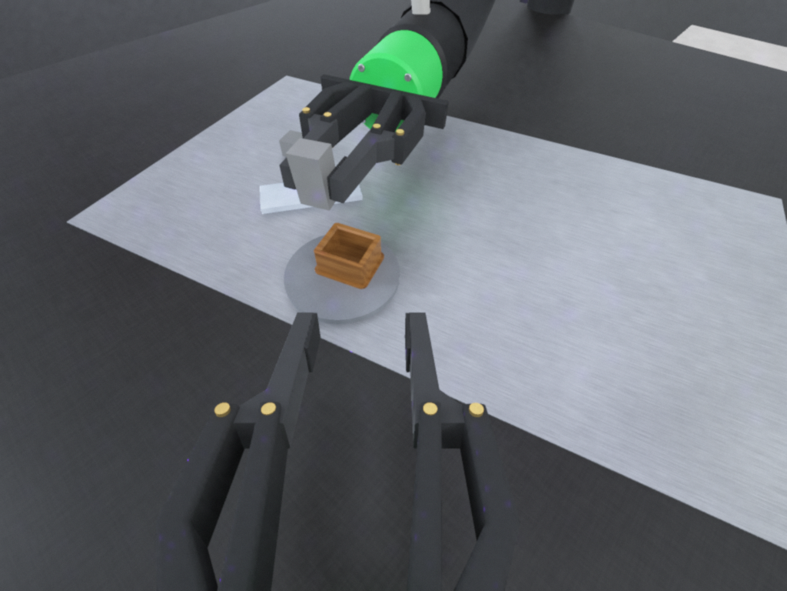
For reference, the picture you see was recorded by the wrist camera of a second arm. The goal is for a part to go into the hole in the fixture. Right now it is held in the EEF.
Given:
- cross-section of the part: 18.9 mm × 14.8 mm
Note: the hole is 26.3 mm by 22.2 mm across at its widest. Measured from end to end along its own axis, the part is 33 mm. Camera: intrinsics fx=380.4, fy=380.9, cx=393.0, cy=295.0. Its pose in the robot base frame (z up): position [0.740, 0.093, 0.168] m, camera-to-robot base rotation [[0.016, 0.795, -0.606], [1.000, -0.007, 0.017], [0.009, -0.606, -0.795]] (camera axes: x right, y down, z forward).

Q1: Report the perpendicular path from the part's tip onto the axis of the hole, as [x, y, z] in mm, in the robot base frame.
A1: [6.8, 13.7, 0.0]

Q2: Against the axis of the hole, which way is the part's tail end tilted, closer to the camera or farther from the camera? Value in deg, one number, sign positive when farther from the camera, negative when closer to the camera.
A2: -0.5

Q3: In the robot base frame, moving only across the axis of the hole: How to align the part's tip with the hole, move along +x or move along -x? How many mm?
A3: +x, 6.8 mm

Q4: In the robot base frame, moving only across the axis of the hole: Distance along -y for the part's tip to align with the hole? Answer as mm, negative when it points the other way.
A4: -13.7

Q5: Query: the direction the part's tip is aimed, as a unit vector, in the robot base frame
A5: [-0.02, 0.05, -1.00]

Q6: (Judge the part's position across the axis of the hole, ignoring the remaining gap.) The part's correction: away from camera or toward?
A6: Toward the camera.

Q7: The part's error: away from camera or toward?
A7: Away from the camera.

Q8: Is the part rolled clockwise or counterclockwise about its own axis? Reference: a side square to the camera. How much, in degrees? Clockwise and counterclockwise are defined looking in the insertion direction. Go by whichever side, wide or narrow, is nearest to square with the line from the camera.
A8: clockwise, 35.8°

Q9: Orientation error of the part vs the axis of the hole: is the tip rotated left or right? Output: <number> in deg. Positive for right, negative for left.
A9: 2.8

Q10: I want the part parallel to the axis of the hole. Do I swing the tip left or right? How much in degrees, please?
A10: left, 2.8°
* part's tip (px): (320, 199)
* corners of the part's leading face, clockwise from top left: (312, 188), (340, 194), (329, 210), (300, 203)
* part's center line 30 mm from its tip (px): (309, 153)
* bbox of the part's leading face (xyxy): [300, 188, 340, 210]
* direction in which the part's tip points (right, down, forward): [0.04, 0.59, 0.81]
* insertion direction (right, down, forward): [-0.01, 0.61, 0.80]
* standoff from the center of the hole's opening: 30.0 mm
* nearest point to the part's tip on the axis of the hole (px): (343, 206)
